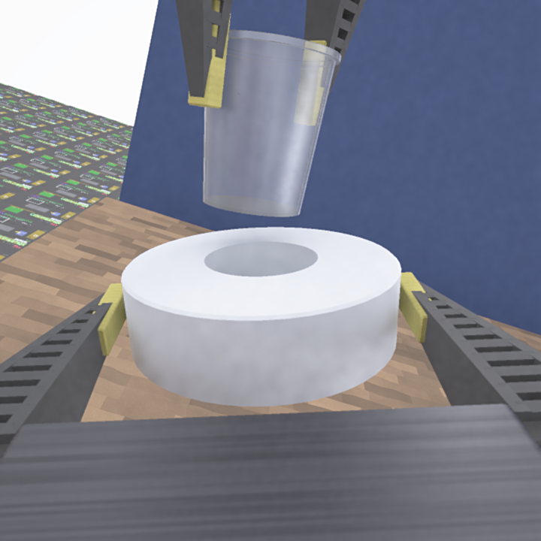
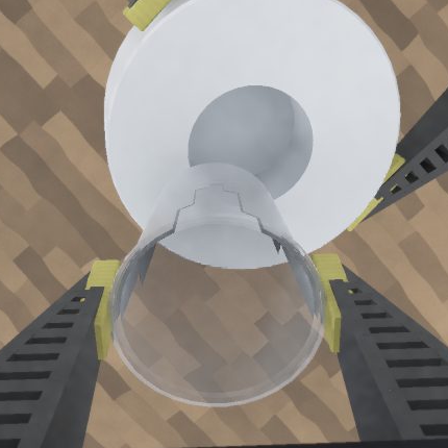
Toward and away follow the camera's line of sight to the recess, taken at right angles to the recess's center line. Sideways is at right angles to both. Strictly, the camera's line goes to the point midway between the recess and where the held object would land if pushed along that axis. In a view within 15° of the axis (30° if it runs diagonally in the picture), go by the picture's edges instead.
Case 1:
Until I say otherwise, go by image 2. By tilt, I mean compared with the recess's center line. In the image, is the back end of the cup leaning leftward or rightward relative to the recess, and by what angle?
Leftward, 6°
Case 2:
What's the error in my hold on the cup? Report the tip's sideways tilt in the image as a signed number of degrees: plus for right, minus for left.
6°
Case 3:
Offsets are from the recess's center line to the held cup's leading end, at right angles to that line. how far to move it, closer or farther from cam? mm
closer, 10 mm
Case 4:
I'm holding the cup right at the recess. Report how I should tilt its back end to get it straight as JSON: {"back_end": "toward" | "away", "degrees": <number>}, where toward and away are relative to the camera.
{"back_end": "away", "degrees": 8}
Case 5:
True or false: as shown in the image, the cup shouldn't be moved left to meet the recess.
True
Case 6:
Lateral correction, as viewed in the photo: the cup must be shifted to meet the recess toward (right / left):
Right
